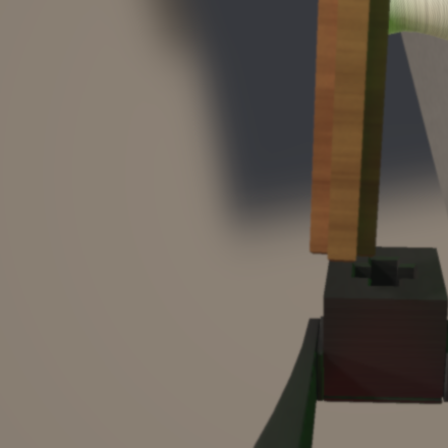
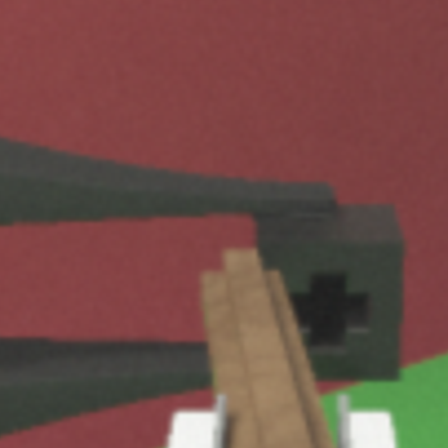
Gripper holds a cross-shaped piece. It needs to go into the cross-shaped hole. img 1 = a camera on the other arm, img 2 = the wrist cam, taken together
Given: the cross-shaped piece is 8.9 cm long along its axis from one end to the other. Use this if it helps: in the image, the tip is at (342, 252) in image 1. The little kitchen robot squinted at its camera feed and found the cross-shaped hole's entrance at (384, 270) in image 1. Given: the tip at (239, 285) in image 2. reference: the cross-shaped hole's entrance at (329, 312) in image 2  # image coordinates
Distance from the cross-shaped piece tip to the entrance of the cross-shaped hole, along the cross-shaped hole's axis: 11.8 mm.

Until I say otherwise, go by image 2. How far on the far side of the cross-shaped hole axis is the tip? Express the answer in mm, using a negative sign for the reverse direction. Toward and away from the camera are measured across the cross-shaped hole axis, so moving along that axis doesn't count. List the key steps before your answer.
Image 2: tip at (239, 285), cross-shaped hole at (329, 312)
Image 1: tip at (342, 252), cross-shaped hole at (384, 270)
Let g be the gap along the axis, d the offset away from image 2's camera, and s the offset to the right in image 2
s ≈ -15.6 mm
In image 2 it looks -6.2 mm out along the axis: 0.33 g + 0.94 d + 0.09 s = -6.2
In image 1 it looks 3.4 mm out along the axis: 0.89 g + 0.02 d + 0.45 s = 3.4
Solving: g = 11.9 mm, d = -9.3 mm
=> -9.3
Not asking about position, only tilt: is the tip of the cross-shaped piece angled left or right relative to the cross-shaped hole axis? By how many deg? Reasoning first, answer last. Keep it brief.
Tip at (239, 285)
50 mm back along its center line: (269, 411)
If it were straight, that would be at (228, 400)
The difference has a component of 39.8 px right
At about 7.41 px/mm, that's 39.8 / 7.41 = 5.4 mm
Its rear end leans asin(5.4 / 50) = 6° that way, so its tip points left
=> 6° left
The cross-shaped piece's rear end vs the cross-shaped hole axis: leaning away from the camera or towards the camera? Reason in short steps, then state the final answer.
Tip at (239, 285)
50 mm back along its center line: (269, 411)
If it were straight, that would be at (228, 400)
The difference has a component of 12.3 px away from the camera
At about 6.81 px/mm, that's 12.3 / 6.81 = 1.8 mm
Its rear end leans asin(1.8 / 50) = 2° that way, so its tip points towards the camera
=> Away
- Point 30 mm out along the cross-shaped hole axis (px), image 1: (388, 145)
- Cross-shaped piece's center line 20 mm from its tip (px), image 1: (347, 154)
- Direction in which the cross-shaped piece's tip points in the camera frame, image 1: [-0.05, 0.98, 0.20]
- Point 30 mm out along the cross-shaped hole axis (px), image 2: (335, 375)
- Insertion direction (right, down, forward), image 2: [-0.02, -0.36, 0.93]
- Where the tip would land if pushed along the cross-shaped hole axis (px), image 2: (241, 264)
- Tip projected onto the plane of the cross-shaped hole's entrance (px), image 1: (342, 303)
